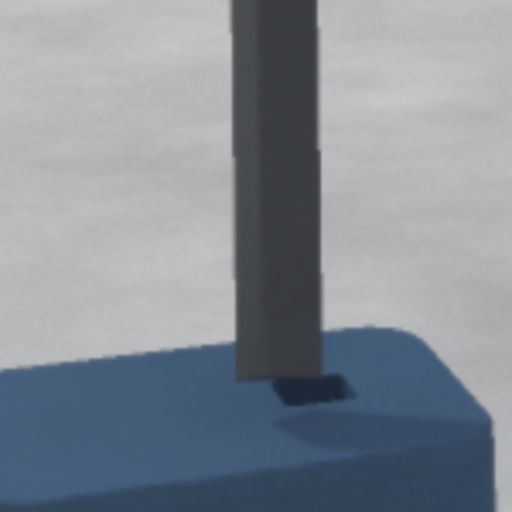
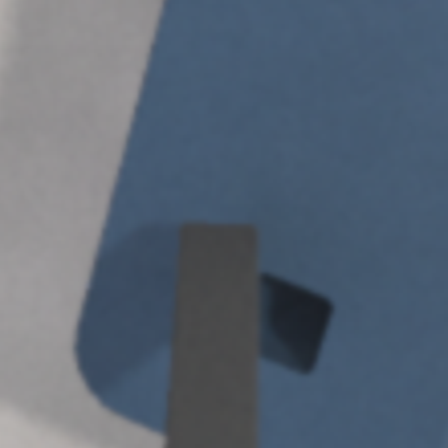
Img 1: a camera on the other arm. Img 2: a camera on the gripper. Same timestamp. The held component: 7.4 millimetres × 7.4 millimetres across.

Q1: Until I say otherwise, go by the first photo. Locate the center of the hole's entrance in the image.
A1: [314, 390]
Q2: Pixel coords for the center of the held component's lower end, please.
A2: [279, 379]
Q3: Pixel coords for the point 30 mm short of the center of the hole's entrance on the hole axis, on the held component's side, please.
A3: [298, 137]
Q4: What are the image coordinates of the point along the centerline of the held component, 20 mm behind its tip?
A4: [277, 199]
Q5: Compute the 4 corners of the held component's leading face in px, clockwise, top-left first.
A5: [233, 379], [262, 376], [325, 378], [296, 381]
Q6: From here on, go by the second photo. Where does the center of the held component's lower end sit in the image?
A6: [218, 258]
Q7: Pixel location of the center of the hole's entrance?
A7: [284, 323]
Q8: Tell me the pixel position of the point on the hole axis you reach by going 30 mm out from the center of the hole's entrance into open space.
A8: [165, 414]
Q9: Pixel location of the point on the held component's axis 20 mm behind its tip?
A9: [214, 367]
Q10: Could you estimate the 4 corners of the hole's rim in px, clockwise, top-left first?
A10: [257, 269], [336, 301], [311, 378], [234, 346]
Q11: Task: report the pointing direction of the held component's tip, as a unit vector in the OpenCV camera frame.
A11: [0.00, -0.52, 0.85]
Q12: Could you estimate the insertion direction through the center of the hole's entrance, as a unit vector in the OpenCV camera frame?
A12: [0.35, -0.27, 0.90]
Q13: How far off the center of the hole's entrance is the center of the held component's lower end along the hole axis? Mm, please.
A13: 4.7 mm
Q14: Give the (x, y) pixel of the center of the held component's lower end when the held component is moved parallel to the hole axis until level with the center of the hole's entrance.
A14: [235, 247]
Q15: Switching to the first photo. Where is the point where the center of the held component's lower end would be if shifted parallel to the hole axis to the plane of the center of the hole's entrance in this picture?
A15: [282, 417]
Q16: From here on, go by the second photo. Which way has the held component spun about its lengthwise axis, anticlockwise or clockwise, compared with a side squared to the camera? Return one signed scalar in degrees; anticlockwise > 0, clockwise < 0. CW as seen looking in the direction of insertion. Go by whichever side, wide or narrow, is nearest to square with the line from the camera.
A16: 0
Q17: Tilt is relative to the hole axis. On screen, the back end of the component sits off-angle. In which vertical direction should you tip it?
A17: Up
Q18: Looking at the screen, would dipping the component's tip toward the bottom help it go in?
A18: Yes
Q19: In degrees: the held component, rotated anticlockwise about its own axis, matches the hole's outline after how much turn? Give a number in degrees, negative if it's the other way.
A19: -12
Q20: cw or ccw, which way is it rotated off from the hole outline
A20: ccw
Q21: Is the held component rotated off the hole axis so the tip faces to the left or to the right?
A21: left
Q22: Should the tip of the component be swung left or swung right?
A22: It should be swung right.
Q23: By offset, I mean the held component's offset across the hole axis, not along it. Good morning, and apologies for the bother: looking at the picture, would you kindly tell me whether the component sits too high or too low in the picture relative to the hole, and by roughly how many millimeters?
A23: Too high, by 7.2 mm
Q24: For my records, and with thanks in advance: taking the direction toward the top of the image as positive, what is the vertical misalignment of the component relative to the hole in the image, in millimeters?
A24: +7.2 mm
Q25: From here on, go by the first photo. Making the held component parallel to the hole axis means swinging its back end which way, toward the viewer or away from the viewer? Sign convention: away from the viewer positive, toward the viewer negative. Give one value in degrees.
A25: -25
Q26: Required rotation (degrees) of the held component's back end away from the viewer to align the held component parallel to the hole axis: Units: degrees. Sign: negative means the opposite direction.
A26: -25
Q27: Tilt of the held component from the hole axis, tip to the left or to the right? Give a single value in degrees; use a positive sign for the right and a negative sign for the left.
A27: -3
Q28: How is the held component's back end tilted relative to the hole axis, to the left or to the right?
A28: right
